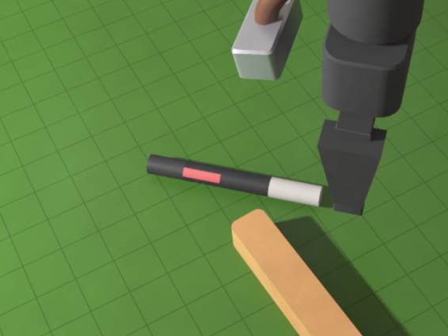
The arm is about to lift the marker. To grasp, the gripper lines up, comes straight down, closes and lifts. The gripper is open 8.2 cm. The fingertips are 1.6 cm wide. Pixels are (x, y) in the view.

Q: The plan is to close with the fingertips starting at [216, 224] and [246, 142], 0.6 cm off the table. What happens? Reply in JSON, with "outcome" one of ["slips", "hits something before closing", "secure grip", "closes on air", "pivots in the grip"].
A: {"outcome": "secure grip"}
